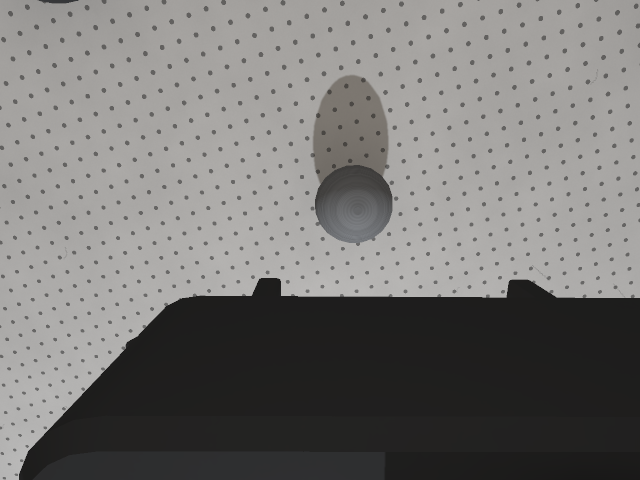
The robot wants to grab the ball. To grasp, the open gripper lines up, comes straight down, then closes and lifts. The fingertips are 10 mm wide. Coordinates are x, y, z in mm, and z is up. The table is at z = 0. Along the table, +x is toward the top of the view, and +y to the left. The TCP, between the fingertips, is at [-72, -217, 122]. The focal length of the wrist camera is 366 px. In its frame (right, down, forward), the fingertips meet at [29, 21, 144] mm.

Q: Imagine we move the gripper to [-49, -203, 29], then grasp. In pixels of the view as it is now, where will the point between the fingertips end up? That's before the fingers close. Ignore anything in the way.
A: [342, 202]

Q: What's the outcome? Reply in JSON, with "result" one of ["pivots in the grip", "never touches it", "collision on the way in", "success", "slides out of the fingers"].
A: {"result": "success"}
